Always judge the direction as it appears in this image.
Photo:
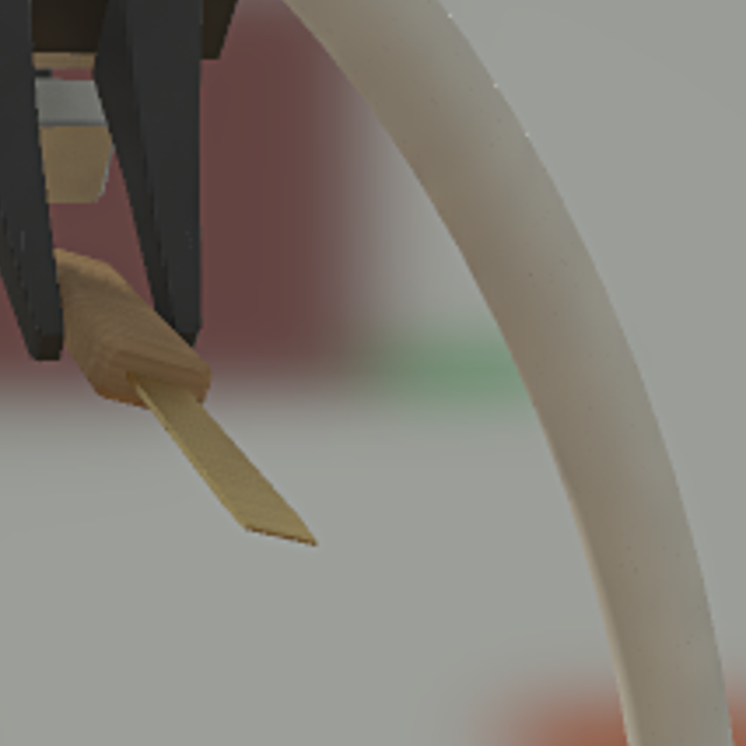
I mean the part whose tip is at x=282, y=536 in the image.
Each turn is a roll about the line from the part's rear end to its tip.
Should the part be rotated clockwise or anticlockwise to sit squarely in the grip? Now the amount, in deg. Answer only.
16.6° anticlockwise

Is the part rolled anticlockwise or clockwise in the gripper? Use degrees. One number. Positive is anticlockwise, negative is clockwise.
-16.6
